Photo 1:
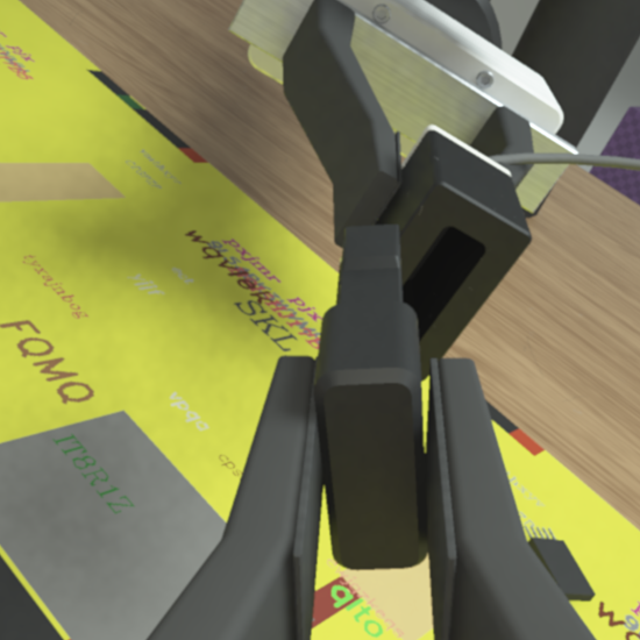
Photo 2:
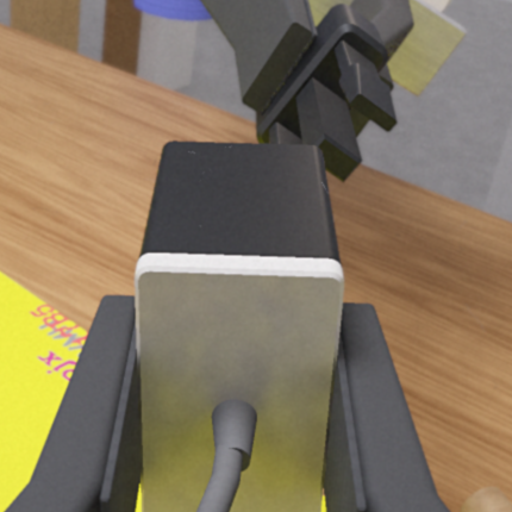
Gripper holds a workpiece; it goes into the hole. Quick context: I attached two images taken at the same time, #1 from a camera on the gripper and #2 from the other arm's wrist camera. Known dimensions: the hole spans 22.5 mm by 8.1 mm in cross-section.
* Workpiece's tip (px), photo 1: [375, 290]
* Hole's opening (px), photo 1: [429, 289]
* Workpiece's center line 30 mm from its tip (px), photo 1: [374, 423]
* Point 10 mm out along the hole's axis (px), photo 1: [432, 319]
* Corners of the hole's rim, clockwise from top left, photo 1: [447, 222], [489, 247], [413, 350], [372, 328]
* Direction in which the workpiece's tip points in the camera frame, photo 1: [0.01, -0.51, 0.86]
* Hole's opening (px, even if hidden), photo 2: [238, 265]
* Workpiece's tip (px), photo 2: [334, 159]
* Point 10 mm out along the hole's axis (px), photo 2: [239, 227]
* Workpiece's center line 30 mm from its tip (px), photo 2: [318, 88]
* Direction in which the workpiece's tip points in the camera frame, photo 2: [-0.02, 0.48, -0.87]
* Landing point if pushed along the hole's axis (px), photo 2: [348, 233]
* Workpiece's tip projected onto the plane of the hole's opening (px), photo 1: [376, 226]
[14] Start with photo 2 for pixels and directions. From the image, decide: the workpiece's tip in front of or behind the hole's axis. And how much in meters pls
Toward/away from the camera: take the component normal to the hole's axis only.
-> In front, 0.0033 m
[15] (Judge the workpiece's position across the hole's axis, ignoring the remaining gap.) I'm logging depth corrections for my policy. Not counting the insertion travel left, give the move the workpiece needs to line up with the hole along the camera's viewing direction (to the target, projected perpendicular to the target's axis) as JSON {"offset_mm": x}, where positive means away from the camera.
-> {"offset_mm": 3.3}
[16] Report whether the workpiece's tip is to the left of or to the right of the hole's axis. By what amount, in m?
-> Right, 0.0136 m
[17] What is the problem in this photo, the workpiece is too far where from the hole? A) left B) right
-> B
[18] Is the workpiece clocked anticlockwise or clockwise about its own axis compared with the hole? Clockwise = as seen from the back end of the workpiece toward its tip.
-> Anticlockwise
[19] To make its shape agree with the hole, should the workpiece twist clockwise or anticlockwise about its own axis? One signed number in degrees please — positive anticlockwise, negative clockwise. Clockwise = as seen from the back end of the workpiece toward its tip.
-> -35
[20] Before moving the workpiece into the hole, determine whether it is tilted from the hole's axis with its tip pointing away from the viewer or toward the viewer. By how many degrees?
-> 0 deg
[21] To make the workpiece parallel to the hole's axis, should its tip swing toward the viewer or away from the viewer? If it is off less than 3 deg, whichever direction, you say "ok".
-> ok
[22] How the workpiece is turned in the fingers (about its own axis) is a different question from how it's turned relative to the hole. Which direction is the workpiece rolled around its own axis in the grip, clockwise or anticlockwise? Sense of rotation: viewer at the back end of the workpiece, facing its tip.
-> Anticlockwise
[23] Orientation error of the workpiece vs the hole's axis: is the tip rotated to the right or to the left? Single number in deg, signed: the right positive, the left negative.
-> +1
